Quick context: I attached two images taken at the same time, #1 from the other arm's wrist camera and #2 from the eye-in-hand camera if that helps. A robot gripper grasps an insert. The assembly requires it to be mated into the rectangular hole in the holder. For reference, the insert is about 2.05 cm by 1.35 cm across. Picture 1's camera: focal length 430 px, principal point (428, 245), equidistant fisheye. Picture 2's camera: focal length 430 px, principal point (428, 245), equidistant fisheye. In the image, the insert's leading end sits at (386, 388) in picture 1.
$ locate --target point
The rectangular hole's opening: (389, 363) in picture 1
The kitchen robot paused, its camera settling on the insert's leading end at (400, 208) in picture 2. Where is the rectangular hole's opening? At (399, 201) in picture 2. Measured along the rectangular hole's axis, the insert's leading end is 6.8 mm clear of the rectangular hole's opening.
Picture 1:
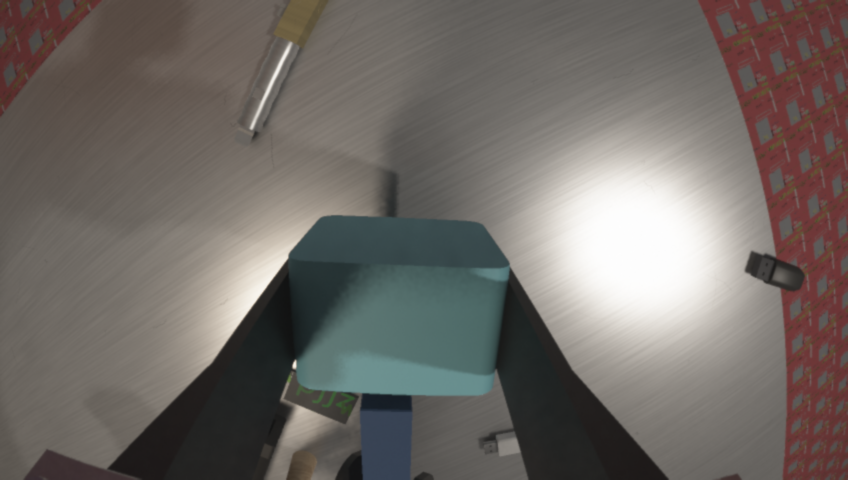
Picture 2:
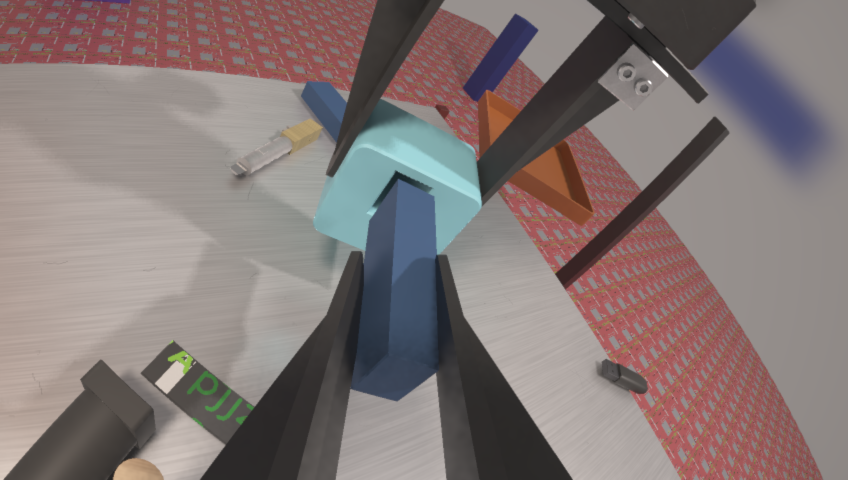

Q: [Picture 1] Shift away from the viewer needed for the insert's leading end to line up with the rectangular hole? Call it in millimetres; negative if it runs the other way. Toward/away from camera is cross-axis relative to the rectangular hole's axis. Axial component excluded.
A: 2.9
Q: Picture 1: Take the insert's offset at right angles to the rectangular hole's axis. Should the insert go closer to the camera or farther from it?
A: Farther
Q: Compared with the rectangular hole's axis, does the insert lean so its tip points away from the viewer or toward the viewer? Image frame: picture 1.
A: away
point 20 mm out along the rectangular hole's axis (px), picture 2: (395, 241)
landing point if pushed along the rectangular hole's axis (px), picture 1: (387, 368)
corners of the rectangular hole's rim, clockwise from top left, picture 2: (395, 172), (432, 189), (402, 227), (368, 212)
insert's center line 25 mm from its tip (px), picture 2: (398, 262)
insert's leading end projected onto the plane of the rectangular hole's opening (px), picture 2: (402, 195)
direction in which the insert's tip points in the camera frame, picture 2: [-0.02, -0.70, 0.72]
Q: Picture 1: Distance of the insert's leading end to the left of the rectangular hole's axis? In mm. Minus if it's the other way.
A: 0.6
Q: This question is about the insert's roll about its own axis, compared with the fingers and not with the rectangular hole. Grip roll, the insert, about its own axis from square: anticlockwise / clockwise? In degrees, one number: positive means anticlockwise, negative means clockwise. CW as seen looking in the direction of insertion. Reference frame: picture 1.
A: -28
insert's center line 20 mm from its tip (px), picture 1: (387, 443)
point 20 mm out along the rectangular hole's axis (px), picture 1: (388, 418)
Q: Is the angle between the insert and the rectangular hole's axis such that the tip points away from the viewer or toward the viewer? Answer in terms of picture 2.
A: away
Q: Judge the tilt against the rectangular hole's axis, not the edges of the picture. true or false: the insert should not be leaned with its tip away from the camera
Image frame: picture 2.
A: true
